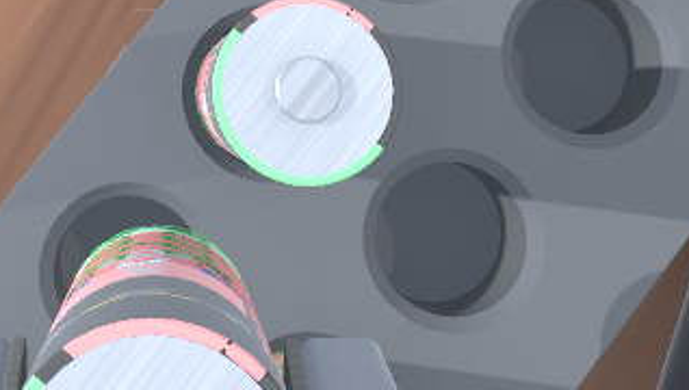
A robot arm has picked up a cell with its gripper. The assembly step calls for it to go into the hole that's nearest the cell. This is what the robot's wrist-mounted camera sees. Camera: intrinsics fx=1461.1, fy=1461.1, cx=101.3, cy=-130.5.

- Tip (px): (158, 318)
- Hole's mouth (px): (128, 273)
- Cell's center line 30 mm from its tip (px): (156, 368)
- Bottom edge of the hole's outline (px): (128, 352)
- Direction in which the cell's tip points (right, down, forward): [0.04, 0.15, 0.99]
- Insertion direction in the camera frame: [0.04, 0.16, 0.99]
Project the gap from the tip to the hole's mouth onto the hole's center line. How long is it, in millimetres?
Unclear from nearly end-on: roughly 28 to 51 mm. A side view would settle it.
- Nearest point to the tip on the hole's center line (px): (121, 319)
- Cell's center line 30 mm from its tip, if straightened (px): (159, 365)
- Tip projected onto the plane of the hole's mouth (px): (157, 273)
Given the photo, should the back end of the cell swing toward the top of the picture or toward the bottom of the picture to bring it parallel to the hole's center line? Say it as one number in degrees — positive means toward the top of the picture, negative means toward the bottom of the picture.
1
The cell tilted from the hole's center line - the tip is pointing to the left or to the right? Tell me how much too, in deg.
0°
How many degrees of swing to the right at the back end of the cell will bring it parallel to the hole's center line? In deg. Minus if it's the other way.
0
